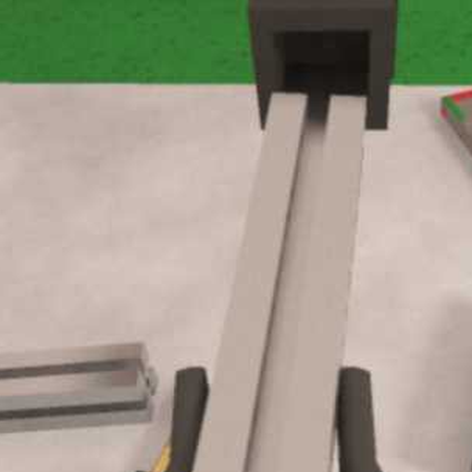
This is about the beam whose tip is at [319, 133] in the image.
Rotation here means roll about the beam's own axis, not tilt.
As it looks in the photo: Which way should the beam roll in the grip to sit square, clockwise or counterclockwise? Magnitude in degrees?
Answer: clockwise, 3°
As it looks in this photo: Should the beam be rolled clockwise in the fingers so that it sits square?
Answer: yes
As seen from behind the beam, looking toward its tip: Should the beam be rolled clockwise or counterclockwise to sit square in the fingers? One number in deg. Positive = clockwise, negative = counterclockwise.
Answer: 3
